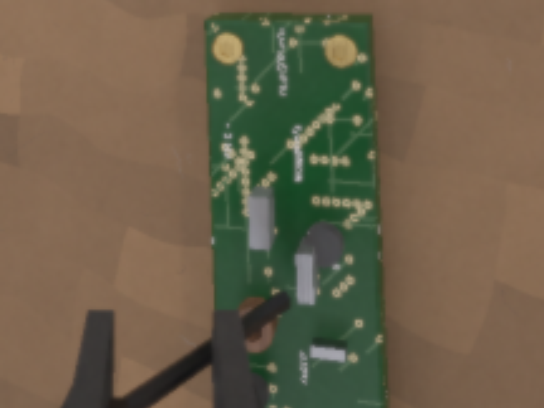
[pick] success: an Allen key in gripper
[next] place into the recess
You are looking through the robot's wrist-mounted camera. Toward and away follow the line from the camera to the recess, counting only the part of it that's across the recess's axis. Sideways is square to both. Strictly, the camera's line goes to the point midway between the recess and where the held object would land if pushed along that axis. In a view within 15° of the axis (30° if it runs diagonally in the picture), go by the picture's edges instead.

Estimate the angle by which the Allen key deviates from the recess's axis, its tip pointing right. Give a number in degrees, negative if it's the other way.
21.6
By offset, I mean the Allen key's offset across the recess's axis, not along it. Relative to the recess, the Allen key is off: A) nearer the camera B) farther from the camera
A
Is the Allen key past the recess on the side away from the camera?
No
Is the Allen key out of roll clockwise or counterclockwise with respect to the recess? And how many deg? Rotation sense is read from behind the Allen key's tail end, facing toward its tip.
Hard to tell from this view: somewhere between 29.0° clockwise and 4.0° counterclockwise. I'd look again from closer, or from another side.
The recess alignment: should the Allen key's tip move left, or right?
Left
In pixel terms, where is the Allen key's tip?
(284,299)
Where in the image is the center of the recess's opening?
(251,331)
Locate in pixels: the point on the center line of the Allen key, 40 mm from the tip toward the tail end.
(144,396)
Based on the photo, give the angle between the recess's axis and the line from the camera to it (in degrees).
31.1°
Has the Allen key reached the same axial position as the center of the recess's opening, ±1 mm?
Yes
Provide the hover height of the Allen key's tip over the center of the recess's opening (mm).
1 mm
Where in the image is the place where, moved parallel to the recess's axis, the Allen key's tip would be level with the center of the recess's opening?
(285,297)
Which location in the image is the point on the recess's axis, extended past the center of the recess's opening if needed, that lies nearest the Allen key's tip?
(250,333)
